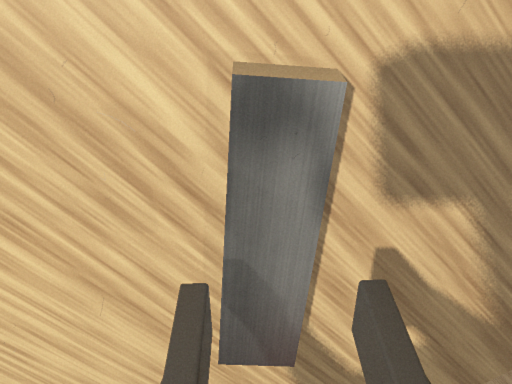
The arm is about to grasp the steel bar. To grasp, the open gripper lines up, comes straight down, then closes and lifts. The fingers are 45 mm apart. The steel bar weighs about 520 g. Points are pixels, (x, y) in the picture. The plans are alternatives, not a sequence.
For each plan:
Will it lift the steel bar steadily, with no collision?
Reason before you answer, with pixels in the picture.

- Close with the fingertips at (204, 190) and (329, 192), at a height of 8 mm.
Way in: clear.
The fingers overlap it by 8 mm from their tips.
Width at the pads: 33 mm
Once gripped, the pads press on it head-on.
Weight: about 520 g
Center of mass: (268, 239), 21 mm horizontally from the middle of where it's gripped
The pads can hold that.
Answer: Yes

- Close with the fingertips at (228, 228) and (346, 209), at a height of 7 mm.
Way in: a finger hits the steel bar at (230, 264).
Answer: No

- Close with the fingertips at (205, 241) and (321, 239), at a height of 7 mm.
Way in: clear.
The fingers overlap it by 8 mm from their tips.
Width at the pads: 35 mm
Once gripped, the pads press on it head-on.
Weight: about 520 g
Center of mass: (268, 239), 1 mm horizontally from the middle of where it's gripped
The pads can hold that.
Answer: Yes
